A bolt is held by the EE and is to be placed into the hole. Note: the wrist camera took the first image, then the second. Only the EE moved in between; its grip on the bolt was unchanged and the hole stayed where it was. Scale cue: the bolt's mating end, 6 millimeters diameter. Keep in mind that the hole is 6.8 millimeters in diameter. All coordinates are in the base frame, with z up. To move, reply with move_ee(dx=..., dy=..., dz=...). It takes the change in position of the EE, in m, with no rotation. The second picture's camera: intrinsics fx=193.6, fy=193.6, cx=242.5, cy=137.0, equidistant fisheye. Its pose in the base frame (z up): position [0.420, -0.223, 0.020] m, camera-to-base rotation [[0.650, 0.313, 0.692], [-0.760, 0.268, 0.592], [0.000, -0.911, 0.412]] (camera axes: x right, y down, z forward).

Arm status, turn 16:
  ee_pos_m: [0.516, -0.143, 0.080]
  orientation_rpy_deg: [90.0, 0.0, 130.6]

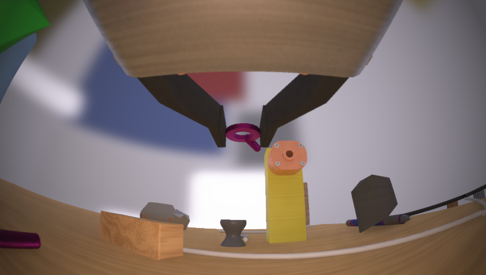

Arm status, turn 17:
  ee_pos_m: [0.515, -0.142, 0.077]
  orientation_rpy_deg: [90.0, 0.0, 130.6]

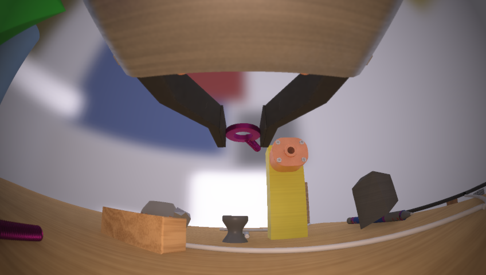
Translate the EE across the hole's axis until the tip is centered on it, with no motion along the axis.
move_ee(dx=0.020, dy=-0.023, dz=0.002)
